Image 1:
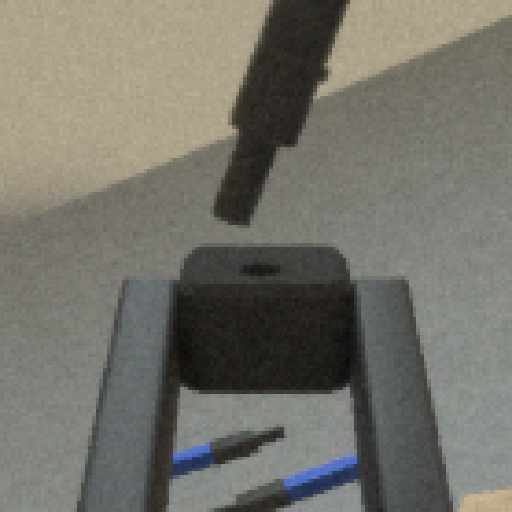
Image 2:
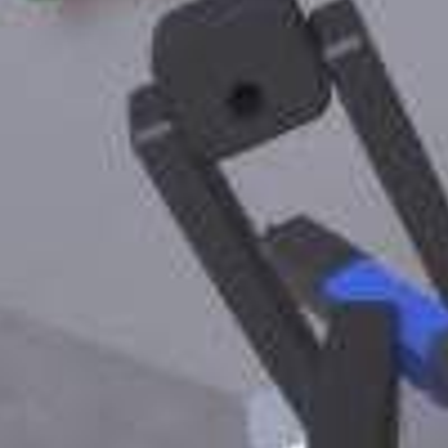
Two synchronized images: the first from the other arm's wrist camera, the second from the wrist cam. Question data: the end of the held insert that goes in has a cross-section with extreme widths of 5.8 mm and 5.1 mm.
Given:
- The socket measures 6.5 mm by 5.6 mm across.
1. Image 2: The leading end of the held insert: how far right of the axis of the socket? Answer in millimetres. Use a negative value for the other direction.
3.0
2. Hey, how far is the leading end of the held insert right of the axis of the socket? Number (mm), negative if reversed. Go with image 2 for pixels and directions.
3.0
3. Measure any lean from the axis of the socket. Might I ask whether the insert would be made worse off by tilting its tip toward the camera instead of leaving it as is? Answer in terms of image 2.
No
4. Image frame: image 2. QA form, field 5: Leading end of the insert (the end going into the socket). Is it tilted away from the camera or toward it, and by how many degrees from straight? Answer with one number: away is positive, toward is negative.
7°
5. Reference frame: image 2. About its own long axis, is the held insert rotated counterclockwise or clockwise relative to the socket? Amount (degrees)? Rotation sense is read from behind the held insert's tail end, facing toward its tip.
Unclear from this view: probably between 12 degrees clockwise and 17 degrees counterclockwise. A closer look or another angle would help.
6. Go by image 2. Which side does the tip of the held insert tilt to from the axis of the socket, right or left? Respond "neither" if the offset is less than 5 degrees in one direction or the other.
Left
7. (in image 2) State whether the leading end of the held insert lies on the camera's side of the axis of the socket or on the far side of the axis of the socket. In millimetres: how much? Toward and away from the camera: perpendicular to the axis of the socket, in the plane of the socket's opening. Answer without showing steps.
17.9 mm to the far side
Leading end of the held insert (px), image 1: (230, 218)
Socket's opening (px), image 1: (260, 270)
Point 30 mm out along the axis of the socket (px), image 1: (260, 61)
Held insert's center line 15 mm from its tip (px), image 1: (270, 108)
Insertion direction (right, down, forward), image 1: [0.00, 1.00, 0.07]
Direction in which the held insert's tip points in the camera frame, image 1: [-0.34, 0.94, 0.08]
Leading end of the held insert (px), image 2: (276, 239)
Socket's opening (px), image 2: (246, 102)
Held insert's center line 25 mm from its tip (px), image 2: (339, 285)
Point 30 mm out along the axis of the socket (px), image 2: (250, 171)
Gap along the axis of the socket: 12.6 mm
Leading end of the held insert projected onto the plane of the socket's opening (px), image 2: (273, 208)
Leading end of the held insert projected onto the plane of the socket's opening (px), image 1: (230, 311)
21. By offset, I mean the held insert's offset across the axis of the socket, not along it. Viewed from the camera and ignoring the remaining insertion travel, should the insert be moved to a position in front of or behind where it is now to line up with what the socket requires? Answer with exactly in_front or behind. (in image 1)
behind
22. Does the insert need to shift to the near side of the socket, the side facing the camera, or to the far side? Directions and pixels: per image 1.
far
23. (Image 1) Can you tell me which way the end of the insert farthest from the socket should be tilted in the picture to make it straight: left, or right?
Left
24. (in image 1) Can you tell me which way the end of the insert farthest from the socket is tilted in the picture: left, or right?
Right
